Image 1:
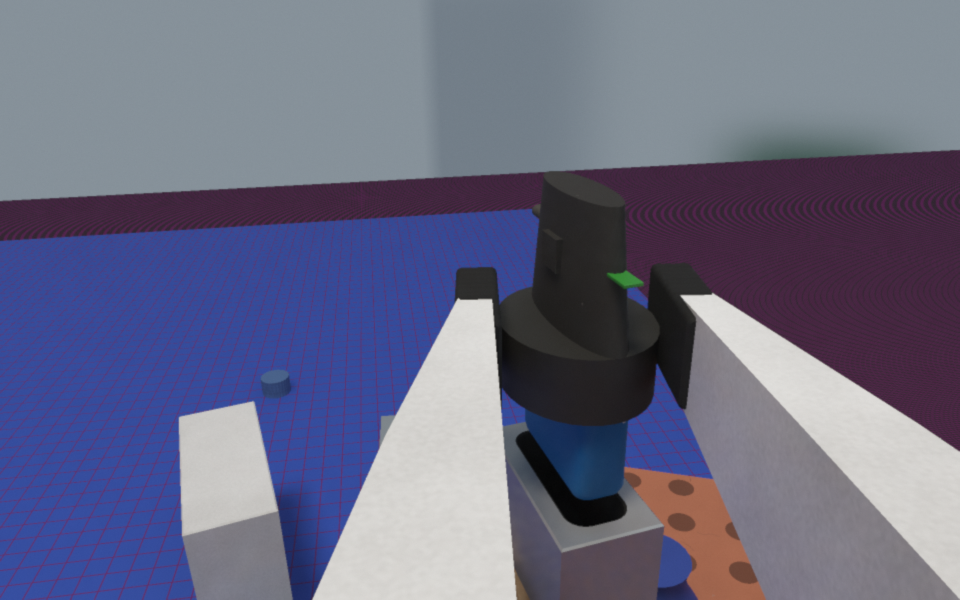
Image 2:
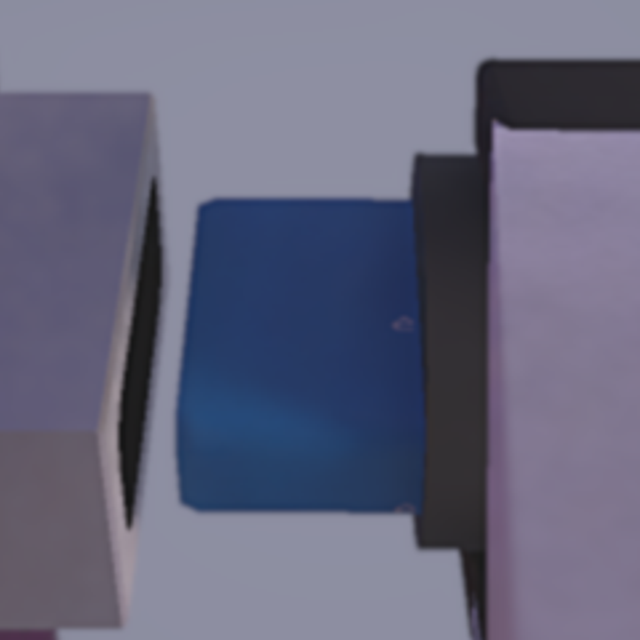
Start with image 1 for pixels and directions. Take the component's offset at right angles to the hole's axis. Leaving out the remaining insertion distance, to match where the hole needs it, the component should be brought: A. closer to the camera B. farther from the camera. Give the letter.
A
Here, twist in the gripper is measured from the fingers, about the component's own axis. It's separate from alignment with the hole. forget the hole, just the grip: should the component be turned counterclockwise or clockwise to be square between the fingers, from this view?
clockwise
